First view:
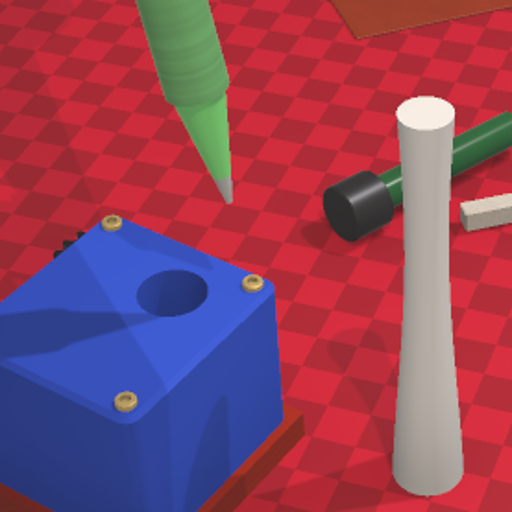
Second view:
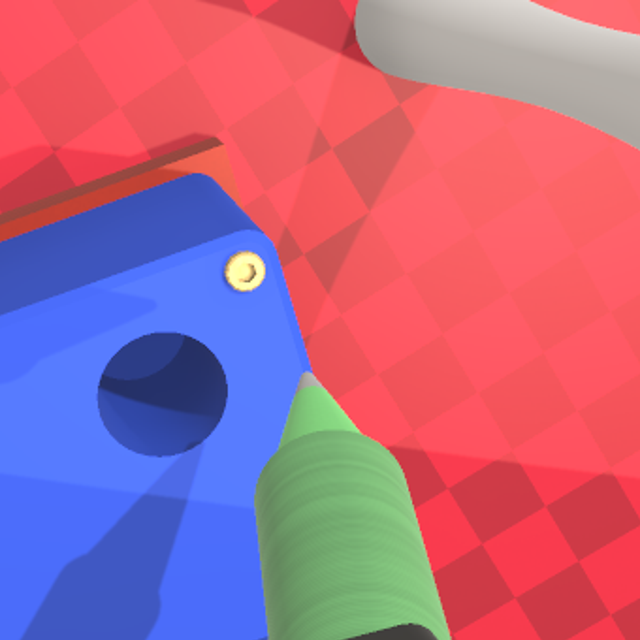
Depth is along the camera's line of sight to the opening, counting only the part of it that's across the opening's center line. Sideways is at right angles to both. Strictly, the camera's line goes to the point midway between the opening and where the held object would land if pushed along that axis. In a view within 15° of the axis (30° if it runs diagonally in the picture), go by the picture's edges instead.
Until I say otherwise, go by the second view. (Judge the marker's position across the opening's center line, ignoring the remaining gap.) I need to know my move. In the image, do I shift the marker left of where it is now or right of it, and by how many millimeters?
Left of it, 18 mm
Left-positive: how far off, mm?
-18 mm
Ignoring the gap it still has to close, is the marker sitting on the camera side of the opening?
Yes
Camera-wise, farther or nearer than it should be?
Nearer
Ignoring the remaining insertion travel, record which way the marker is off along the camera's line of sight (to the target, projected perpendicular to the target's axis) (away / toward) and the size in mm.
Toward, 3 mm
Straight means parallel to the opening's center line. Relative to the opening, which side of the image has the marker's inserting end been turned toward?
Right
